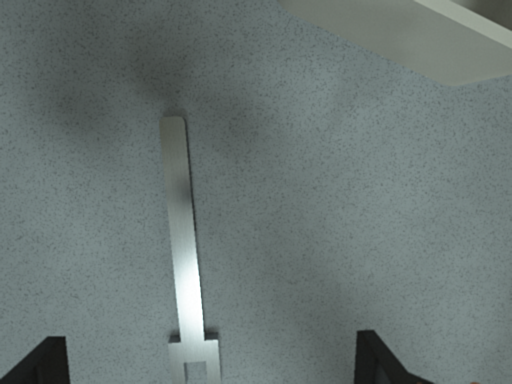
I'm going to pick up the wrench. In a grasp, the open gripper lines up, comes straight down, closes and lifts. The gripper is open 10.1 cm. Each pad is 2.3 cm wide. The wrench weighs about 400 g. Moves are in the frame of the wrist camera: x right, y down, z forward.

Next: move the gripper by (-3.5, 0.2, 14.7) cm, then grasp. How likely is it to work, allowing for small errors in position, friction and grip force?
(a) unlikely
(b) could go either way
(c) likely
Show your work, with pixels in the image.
Open fingertips: (128, 271) and (256, 270)
Their height above the table: 0.8 cm
Way in: clear.
The fingers overlap it by 0.3 cm from their tips.
Width at the pads: 1.9 cm
Once gripped, the pads press on it head-on.
Weight: about 400 g
Center of mass: (187, 272), 0.2 cm horizontally from the middle of where it's gripped
The pads can hold that.
Answer: c

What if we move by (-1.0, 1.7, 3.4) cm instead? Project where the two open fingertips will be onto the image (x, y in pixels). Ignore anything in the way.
(89, 362) and (311, 357)

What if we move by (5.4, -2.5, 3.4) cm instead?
(230, 271) and (448, 268)

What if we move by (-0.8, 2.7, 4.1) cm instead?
(101, 377) and (313, 372)

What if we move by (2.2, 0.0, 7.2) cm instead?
(179, 298) and (355, 296)
